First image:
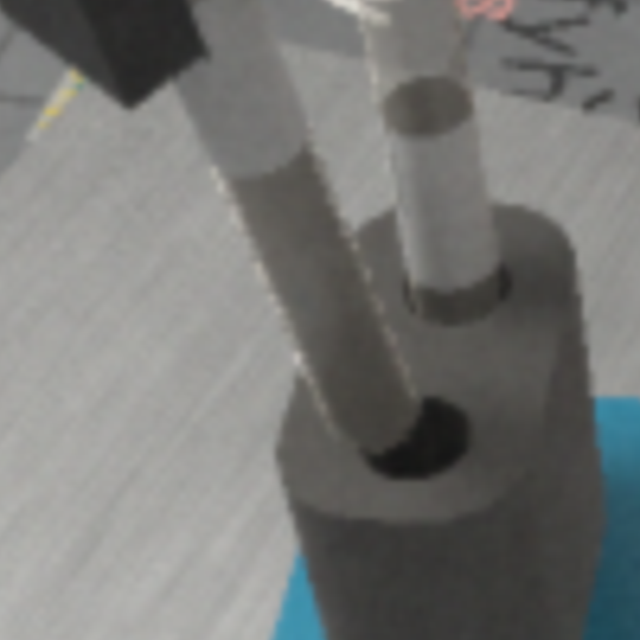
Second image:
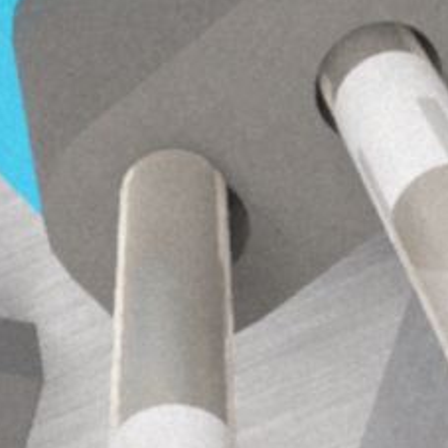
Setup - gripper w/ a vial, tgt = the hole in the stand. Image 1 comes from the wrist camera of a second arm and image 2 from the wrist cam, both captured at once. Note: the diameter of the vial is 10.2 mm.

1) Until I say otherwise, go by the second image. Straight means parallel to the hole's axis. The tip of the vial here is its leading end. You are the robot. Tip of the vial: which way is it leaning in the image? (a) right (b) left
a
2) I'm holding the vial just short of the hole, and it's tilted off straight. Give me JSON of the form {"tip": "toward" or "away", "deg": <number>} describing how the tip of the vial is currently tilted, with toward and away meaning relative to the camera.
{"tip": "away", "deg": 2.2}
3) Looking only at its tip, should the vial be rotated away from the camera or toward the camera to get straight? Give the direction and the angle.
Toward the camera, 2.2°
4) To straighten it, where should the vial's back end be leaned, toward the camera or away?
It should be leaned away from the camera.
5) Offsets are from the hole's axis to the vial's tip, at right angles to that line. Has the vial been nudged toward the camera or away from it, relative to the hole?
Toward it
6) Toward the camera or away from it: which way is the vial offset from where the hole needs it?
Toward
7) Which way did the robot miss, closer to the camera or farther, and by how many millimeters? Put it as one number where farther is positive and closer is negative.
-5.0 mm
